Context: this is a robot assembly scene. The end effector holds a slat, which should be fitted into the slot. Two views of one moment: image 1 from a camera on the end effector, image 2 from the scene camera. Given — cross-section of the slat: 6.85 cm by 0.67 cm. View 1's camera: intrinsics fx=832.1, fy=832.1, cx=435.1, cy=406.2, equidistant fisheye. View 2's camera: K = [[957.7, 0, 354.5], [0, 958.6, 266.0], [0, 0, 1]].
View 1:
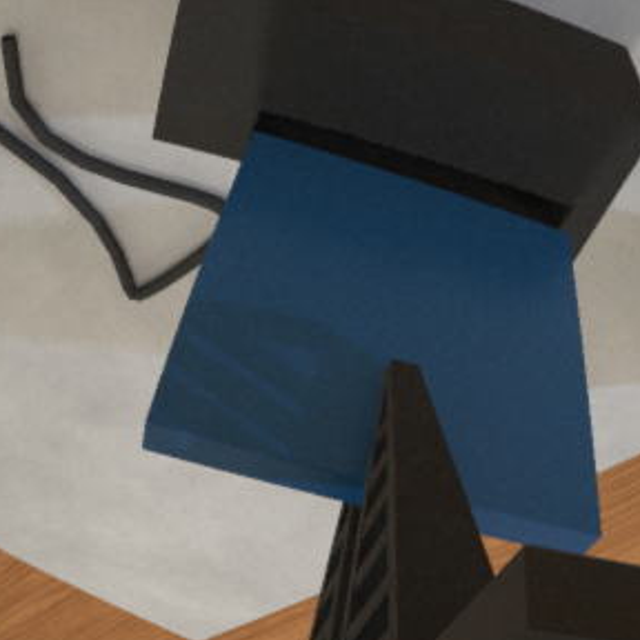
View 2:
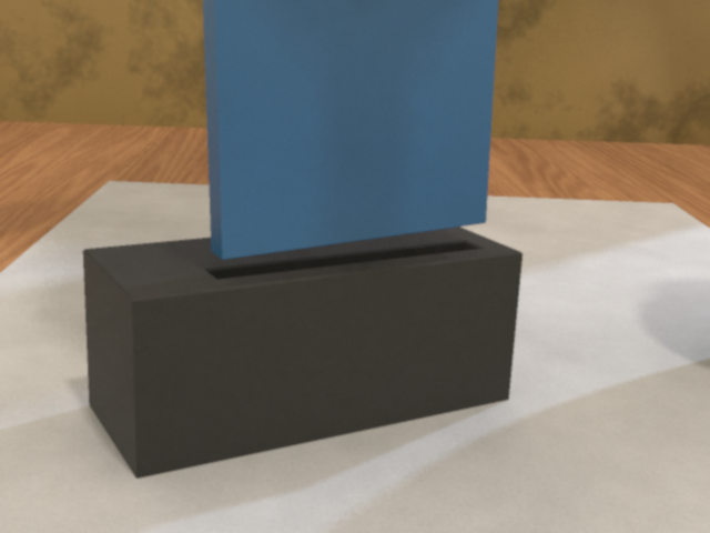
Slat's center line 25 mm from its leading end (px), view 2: (358, 128)
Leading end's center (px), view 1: (411, 193)
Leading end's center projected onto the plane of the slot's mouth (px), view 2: (355, 259)
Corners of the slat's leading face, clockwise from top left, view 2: (211, 252), (470, 217), (486, 223), (222, 260)
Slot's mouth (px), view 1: (415, 171)
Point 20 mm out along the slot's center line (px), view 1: (412, 229)
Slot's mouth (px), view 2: (352, 257)
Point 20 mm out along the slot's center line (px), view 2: (355, 173)
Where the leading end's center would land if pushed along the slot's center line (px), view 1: (412, 178)
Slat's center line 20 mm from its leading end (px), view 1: (404, 253)
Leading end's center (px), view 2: (356, 236)
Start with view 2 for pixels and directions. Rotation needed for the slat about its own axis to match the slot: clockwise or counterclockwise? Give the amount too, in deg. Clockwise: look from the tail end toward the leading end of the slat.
0°
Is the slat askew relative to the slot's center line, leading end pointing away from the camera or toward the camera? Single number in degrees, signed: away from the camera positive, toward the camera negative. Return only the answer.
1
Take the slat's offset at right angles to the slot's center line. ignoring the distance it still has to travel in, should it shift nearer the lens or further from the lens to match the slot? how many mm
further from the lens, 1.5 mm
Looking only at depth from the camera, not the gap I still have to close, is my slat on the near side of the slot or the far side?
It's on the near side.
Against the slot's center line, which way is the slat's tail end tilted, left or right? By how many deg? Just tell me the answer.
Left, 2°
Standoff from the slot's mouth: 5.5 mm
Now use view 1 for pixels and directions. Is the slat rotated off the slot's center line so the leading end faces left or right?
Right
